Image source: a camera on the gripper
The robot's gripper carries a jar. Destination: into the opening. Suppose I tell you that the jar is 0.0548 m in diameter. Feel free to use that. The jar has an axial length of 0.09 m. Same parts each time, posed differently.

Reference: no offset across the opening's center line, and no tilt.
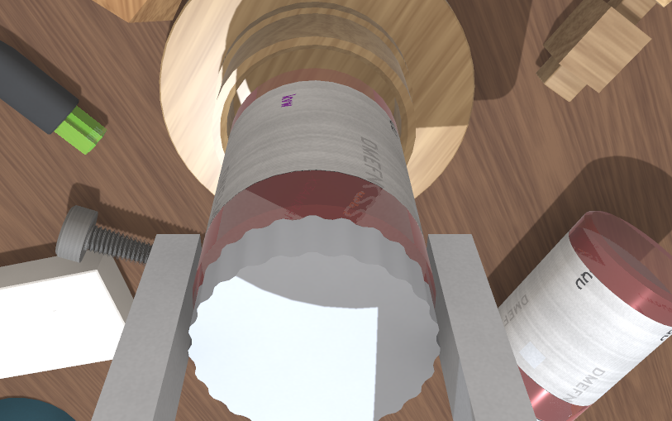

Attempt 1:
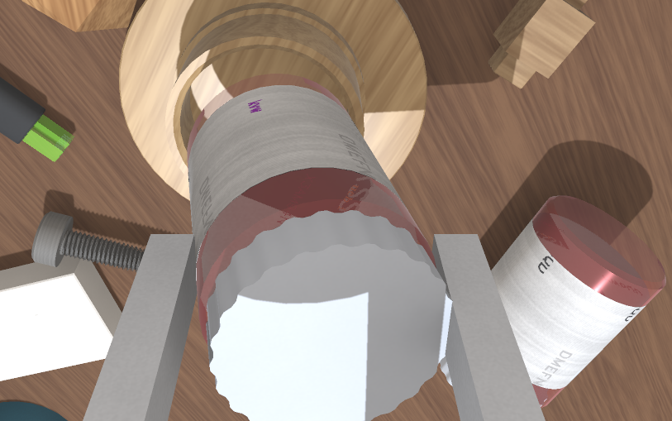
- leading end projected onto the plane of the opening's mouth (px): (274, 132)

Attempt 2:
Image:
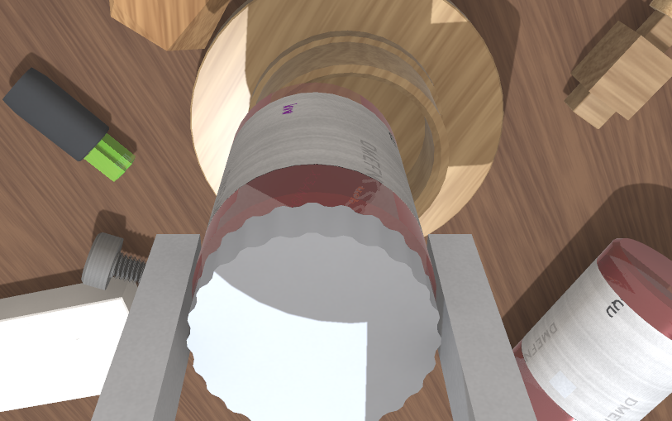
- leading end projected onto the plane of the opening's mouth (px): (314, 155)

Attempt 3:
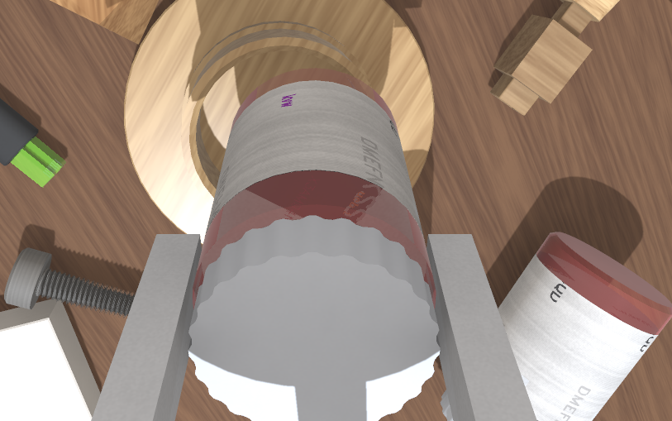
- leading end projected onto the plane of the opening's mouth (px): (311, 138)

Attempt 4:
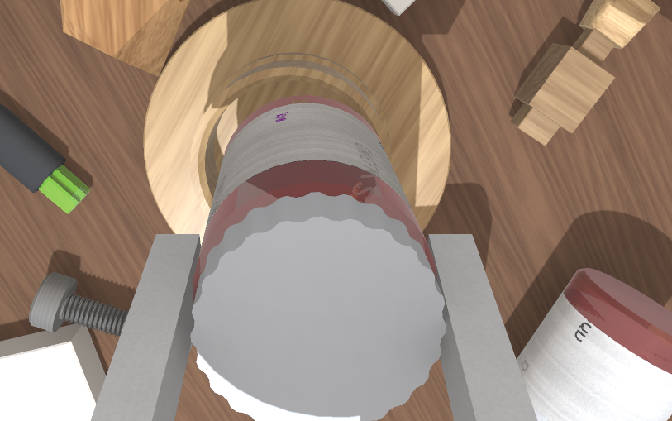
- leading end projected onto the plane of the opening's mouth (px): (304, 170)

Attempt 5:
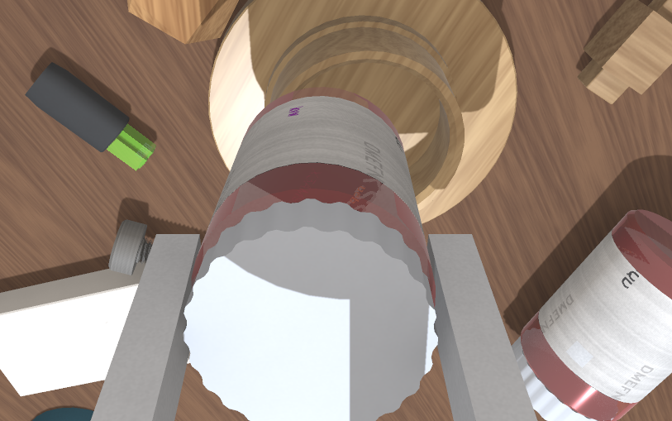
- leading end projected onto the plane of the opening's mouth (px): (321, 150)

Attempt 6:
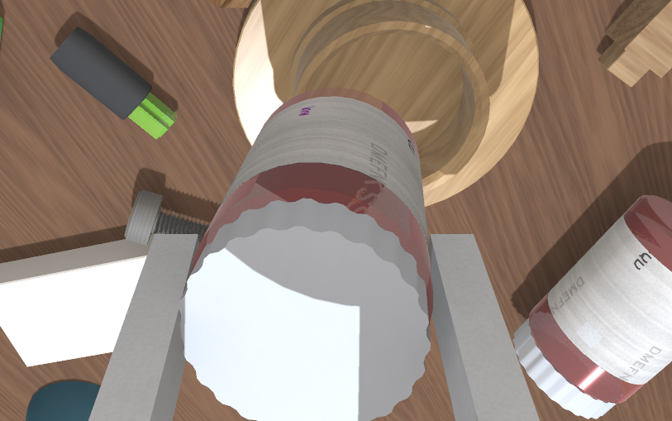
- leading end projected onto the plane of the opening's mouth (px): (334, 140)

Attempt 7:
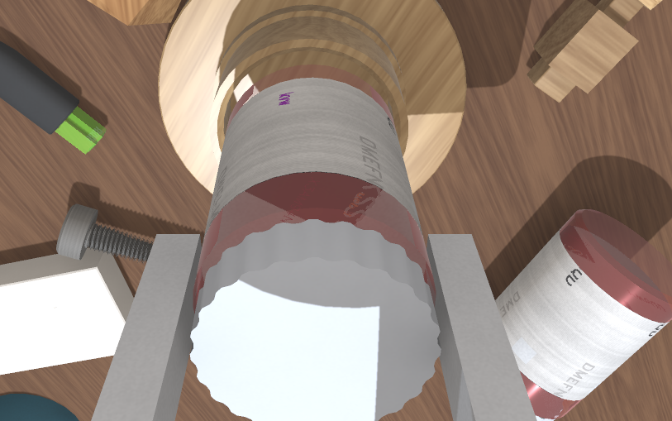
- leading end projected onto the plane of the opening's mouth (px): (311, 124)
